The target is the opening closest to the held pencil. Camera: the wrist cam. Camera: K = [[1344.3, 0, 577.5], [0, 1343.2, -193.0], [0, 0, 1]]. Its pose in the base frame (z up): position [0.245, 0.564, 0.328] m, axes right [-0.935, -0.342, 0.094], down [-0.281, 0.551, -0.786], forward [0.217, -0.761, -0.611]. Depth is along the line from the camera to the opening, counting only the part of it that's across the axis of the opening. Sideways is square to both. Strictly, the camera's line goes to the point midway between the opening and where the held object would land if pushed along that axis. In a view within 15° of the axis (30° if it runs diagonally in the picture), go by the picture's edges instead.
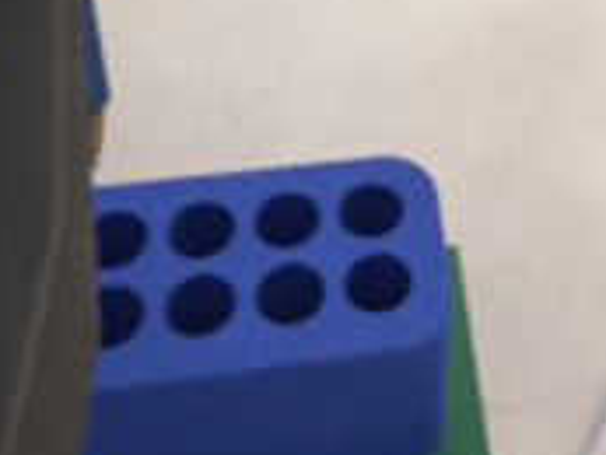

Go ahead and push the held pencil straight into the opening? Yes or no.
Yes. It's lined up and straight, so push it straight in.
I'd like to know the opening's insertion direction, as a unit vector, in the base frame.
[0.00, 0.00, -1.00]
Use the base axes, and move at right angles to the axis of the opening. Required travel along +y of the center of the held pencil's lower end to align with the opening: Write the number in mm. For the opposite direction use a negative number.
-0.9
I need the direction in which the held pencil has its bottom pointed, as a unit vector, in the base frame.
[0.00, 0.00, -1.00]
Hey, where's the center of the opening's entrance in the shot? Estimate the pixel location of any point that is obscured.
[113, 239]
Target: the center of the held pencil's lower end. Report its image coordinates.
[96, 167]
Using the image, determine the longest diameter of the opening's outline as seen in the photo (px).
74 px
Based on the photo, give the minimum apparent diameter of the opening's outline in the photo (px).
56 px
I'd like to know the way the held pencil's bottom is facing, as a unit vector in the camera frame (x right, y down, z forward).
[-0.10, 0.78, 0.61]
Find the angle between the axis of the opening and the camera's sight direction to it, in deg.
36°
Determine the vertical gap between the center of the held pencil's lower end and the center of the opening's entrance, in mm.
23.2 mm
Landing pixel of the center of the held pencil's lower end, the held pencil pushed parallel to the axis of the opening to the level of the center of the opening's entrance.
[112, 244]
